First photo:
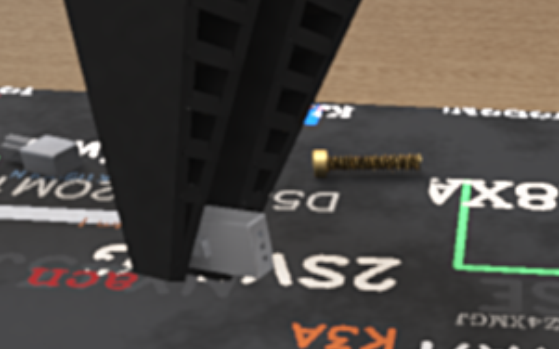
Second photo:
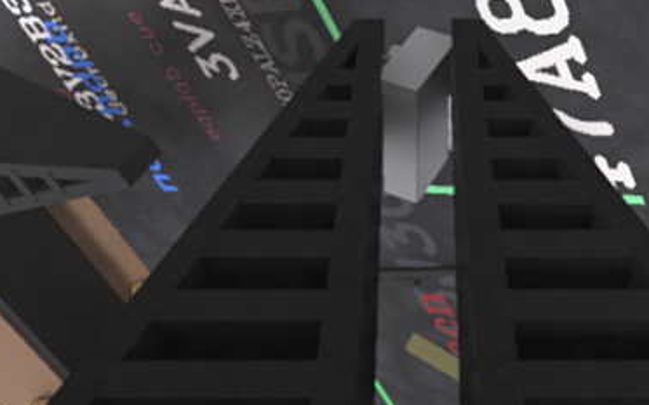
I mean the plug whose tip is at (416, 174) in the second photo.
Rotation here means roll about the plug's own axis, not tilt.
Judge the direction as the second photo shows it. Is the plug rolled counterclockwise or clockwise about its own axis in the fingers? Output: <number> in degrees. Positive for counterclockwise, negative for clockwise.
-26
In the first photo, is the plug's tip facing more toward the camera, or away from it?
Toward
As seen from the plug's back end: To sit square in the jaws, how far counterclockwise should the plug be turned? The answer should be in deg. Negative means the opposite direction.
26
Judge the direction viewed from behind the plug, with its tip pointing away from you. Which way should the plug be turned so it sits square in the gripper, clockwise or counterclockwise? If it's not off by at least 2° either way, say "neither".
Counterclockwise
